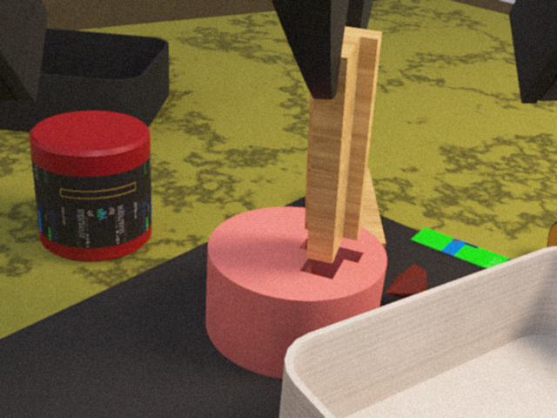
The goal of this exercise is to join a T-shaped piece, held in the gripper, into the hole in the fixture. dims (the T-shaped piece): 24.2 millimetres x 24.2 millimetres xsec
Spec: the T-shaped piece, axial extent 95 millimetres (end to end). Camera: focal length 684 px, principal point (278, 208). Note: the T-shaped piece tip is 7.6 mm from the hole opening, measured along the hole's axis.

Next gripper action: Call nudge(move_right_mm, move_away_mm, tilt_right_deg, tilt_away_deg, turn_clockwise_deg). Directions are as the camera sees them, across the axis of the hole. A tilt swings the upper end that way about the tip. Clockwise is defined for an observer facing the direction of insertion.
nudge(0.3, -1.8, 2, 11, 2)
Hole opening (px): (325, 259)
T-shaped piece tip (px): (327, 242)
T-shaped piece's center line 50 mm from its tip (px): (333, 147)
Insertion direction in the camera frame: [-0.07, 0.88, 0.46]
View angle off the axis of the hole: 59°
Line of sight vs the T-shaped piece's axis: 49°
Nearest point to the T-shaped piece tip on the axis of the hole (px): (327, 244)
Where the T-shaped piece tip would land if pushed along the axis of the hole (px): (325, 257)
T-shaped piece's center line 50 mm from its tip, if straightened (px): (339, 136)
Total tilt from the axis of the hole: 12°
